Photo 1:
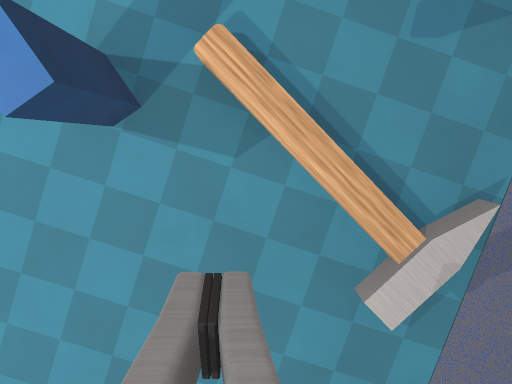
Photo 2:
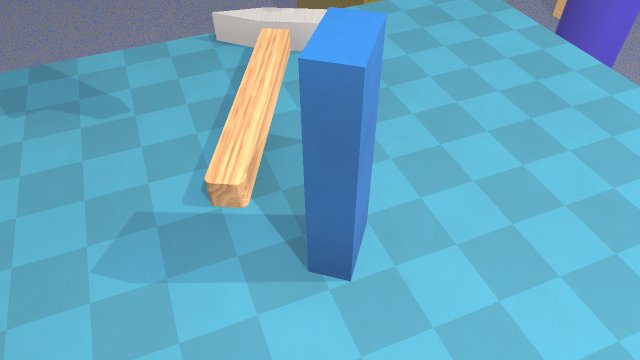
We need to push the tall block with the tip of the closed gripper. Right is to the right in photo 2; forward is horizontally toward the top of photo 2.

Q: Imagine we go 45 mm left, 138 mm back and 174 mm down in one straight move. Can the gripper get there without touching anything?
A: No.
